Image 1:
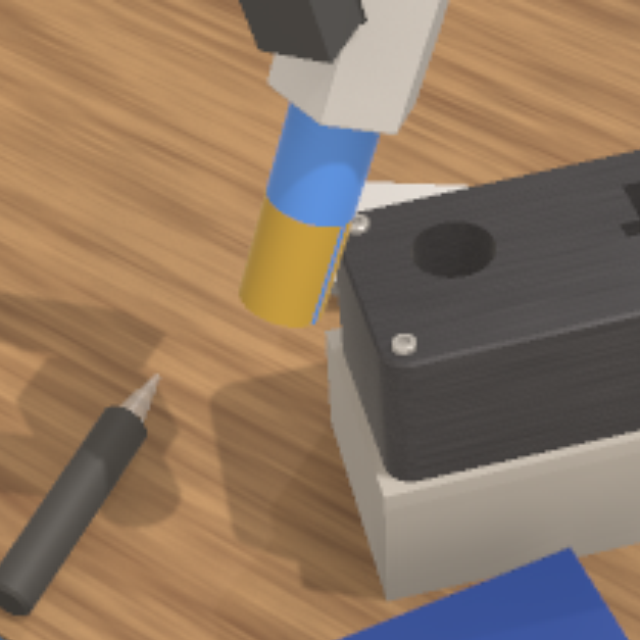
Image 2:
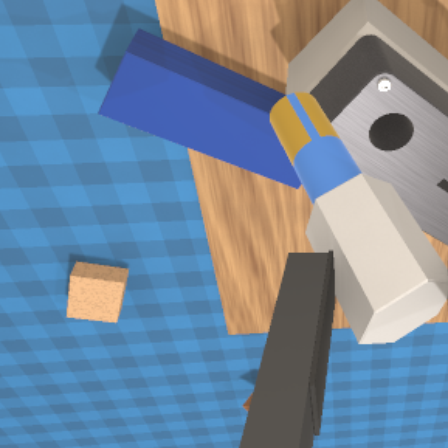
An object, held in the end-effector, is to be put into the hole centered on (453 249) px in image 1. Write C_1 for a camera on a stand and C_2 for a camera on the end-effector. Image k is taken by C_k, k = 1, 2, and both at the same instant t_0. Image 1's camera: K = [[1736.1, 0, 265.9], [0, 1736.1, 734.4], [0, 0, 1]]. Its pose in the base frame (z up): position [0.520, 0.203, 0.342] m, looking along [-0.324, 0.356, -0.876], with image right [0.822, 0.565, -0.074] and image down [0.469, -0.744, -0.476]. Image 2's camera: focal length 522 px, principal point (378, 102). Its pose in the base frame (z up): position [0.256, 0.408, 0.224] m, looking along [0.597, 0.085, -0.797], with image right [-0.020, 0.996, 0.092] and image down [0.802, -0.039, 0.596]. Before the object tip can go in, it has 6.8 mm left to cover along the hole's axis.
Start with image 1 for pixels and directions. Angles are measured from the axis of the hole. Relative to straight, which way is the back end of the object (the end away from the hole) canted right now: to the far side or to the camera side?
Far side
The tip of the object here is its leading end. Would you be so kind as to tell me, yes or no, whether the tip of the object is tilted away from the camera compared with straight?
No
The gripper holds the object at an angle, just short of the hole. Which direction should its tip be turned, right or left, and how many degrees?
Right, 19.8 degrees
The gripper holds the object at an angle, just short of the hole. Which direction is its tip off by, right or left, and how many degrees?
Left, 19.8 degrees
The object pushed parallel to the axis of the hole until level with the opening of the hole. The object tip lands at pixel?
(284, 327)
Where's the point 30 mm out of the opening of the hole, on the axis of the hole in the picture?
(451, 125)
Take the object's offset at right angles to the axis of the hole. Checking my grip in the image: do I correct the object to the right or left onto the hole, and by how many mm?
Right, 36 mm
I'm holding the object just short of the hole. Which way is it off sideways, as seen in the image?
Left.
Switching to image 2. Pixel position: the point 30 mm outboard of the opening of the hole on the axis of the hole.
(408, 181)
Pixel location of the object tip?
(293, 111)
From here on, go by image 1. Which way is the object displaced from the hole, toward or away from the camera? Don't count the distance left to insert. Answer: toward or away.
toward
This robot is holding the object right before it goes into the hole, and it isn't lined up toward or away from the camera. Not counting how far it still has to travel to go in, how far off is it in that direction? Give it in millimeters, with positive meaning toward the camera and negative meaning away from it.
+20 mm
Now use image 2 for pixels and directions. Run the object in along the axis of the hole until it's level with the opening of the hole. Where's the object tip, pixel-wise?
(292, 102)
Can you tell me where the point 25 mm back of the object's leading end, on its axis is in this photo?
(322, 161)
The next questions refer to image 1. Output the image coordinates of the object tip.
(281, 301)
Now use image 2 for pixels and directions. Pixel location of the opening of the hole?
(391, 132)
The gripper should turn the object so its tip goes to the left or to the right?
So the tip goes to the right.
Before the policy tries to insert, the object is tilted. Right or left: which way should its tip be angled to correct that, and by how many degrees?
Right, 15.7 degrees
